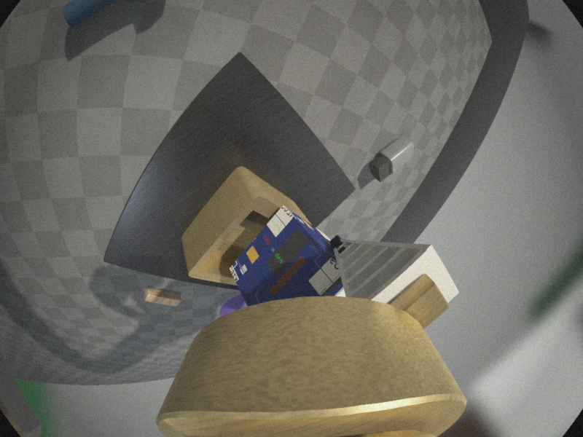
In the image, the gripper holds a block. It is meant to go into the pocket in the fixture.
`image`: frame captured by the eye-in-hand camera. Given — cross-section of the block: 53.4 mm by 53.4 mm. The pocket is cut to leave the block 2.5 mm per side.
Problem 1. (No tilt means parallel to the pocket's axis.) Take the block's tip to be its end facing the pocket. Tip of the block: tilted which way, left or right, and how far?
4.0° to the left

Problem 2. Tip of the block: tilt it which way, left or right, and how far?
4.0° to the right

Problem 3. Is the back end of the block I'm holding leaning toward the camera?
Yes.

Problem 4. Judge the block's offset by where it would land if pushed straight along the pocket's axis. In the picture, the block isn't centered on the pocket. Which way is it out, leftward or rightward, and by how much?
Rightward, 18 mm

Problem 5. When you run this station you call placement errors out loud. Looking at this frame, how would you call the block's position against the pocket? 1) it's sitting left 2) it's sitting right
2

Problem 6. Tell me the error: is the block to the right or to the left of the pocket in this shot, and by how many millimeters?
To the right, 18 millimeters
